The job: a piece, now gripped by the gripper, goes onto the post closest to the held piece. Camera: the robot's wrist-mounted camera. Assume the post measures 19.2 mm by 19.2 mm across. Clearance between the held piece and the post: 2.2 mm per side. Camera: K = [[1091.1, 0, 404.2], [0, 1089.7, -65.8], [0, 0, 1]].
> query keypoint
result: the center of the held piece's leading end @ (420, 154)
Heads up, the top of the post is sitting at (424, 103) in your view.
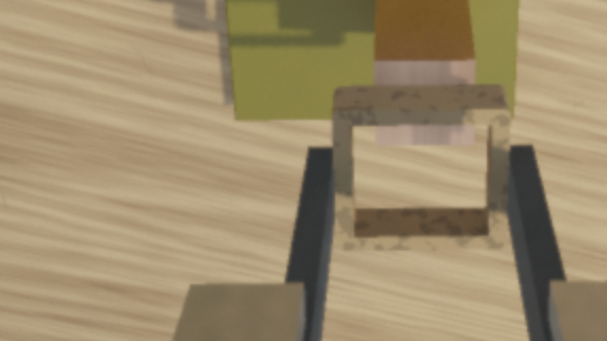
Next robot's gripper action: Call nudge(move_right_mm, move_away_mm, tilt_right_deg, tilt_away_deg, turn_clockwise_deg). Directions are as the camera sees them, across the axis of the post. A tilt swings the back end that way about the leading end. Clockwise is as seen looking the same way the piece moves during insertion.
nudge(1.1, 0.4, 0, -1, 0)
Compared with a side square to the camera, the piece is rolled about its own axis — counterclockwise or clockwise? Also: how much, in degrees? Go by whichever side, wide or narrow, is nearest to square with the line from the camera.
2° clockwise
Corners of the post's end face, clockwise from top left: (373, 61), (475, 60), (473, 144), (375, 145)
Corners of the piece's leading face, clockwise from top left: (333, 84), (506, 83), (501, 219), (339, 221)
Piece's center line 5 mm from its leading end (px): (420, 172)
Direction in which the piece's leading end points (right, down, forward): [-0.01, -0.43, 0.90]
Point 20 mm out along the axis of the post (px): (427, 168)
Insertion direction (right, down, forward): [0.00, -0.42, 0.91]
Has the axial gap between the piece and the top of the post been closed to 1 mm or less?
No
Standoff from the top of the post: 17 mm
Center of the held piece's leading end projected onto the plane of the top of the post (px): (418, 102)
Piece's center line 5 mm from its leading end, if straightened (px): (420, 172)
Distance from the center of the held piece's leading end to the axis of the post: 1 mm
